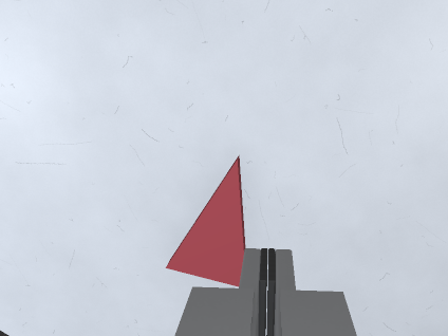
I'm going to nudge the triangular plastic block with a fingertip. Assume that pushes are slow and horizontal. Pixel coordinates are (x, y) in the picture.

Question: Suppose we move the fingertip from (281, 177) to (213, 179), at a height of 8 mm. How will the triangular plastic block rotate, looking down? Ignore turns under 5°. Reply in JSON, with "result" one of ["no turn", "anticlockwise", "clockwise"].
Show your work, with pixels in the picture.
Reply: In the picture, it goes mostly left.
The center of mass is at (217, 237).
The push's line passes above the center of mass.
Pushing left, above the center of mass, turns it counterclockwise.
Answer: {"result": "anticlockwise"}
